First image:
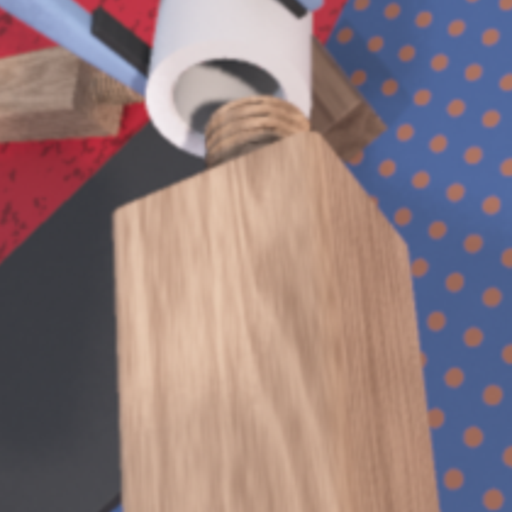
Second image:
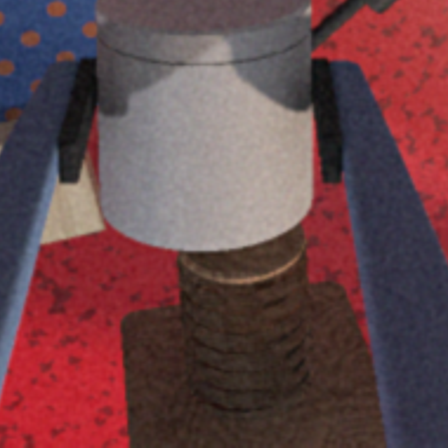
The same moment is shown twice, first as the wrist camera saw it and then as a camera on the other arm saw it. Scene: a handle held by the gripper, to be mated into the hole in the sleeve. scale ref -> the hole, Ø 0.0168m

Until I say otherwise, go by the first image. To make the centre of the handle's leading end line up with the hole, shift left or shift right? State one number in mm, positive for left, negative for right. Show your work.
Tip at (257, 131), hole at (228, 103)
Gap along the axis ≈ 6.3 mm
Pushed straight in, it lands at (259, 102)
Its miss has a component of 30.4 px right
Scale that way ≈ 6.67 px/mm
Offset = 30.4 / 6.67 = 4.6 mm
Answer: 4.6
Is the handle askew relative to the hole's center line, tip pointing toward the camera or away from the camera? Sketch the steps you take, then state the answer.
Tip at (257, 131)
50 mm back along its center line: (281, 435)
If it were straight, that would be at (241, 427)
The difference has a component of 8.3 px away from the camera
At about 4.47 px/mm, that's 8.3 / 4.47 = 1.9 mm
Its rear end leans asin(1.9 / 50) = 2° that way, so its tip points toward the camera
Answer: Toward
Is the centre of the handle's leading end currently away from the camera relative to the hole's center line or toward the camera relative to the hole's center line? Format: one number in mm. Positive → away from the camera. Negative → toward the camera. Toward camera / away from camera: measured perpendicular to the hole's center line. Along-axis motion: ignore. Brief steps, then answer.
The first image: tip at (257, 131), hole at (228, 103)
The second image: tip at (240, 234), hole at (206, 194)
Let g be the gap along the axis, d the offset away from the first image's camera, and s the offset to the right in the first image
s ≈ 4.6 mm
In the first image it looks 3.6 mm out along the axis: 0.68 g + 0.73 d - 0.01 s = 3.6
In the second image it looks 4.6 mm out along the axis: 0.89 g - 0.35 d - 0.29 s = 4.6
Solving: g = 6.3 mm, d = -0.9 mm
Answer: -0.9
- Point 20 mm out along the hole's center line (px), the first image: (220, 201)
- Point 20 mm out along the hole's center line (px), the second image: (208, 355)
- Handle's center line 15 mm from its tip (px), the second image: (247, 344)
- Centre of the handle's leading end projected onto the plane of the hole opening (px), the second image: (240, 184)
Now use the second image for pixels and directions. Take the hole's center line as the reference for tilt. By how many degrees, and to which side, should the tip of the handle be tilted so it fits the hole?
3° to the right
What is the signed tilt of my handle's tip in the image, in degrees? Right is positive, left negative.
-3°
